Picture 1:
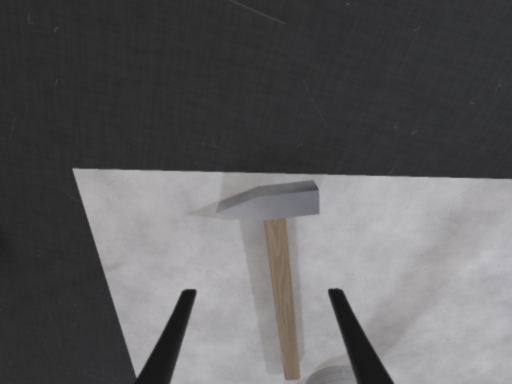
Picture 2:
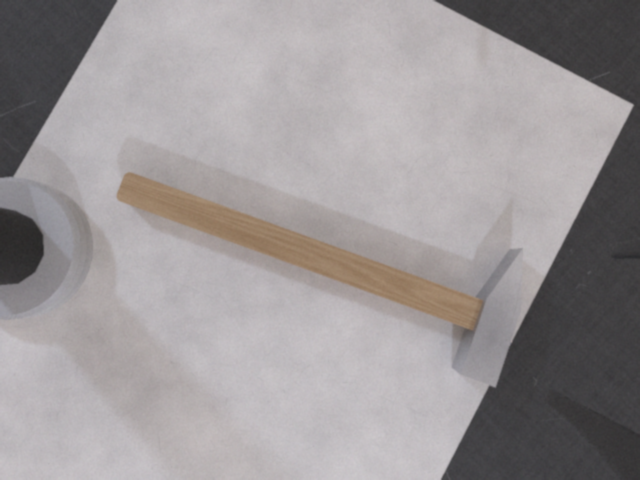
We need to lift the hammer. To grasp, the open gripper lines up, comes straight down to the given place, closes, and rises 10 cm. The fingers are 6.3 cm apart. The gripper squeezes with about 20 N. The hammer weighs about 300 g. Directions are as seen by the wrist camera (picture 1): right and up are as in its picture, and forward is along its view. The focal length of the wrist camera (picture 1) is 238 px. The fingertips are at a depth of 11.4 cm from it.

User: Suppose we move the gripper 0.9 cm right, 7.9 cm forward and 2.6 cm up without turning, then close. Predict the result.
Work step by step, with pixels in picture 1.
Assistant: Open fingertips: [232, 219] and [310, 218]
Their height above the table: 2.7 cm
Way in: clear.
Between the pads: nothing. They close 0.5 cm short of it.
Answer: The fingers miss it, and close on air.
